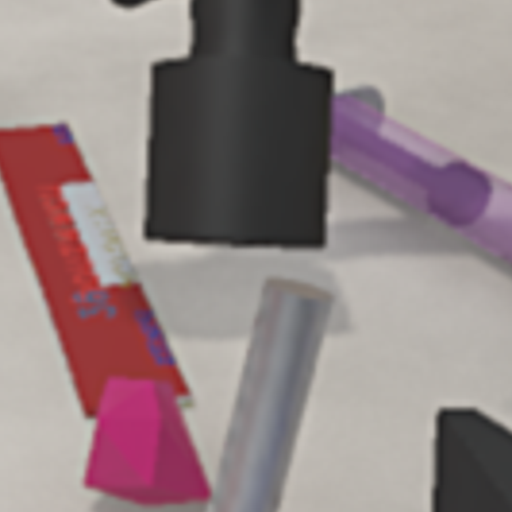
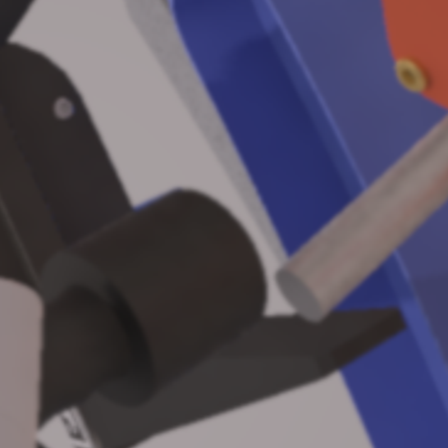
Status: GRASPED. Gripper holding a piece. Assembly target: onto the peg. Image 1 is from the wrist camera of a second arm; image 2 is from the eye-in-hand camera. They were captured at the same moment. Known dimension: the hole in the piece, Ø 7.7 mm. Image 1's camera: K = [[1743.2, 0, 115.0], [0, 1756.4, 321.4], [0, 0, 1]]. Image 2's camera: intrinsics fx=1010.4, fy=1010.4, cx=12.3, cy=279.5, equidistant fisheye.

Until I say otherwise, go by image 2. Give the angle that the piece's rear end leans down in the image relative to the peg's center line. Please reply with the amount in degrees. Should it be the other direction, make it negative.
-6

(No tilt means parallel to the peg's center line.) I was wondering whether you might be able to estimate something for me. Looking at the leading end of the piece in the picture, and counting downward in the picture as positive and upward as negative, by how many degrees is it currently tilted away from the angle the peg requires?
+6°

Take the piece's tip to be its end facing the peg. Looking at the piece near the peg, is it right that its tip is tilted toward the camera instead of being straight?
No

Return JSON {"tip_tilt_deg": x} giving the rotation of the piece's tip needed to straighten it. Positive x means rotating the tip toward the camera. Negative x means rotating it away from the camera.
{"tip_tilt_deg": 15}

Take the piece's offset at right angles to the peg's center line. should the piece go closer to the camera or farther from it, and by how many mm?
closer to the camera, 3.4 mm

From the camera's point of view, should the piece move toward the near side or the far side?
Toward the near side.

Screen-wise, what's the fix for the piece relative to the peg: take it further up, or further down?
Take it further down on the screen.

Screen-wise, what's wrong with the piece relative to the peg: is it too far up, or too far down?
It's too far up on the screen.

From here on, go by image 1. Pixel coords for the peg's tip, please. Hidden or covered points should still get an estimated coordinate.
(299, 288)

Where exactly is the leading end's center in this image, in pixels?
(233, 245)

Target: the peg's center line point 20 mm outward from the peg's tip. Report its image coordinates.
(348, 96)

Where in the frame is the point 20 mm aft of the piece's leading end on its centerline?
(243, 39)

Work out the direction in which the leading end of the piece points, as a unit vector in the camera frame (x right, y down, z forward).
[-0.05, 1.00, 0.02]

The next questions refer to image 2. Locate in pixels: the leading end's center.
(210, 260)

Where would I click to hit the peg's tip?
(298, 295)

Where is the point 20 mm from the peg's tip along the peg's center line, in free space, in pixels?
(165, 412)

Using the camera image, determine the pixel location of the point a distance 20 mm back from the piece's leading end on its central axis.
(74, 344)

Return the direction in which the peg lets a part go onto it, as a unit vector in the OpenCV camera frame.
[0.77, -0.61, 0.20]

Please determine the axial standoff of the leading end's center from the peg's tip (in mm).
4.0 mm

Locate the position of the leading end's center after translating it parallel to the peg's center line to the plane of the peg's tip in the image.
(234, 239)

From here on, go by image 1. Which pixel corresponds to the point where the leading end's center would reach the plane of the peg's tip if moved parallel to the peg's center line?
(224, 284)

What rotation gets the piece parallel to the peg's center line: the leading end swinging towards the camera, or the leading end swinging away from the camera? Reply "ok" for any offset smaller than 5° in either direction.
away

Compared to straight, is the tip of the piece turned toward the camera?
Yes
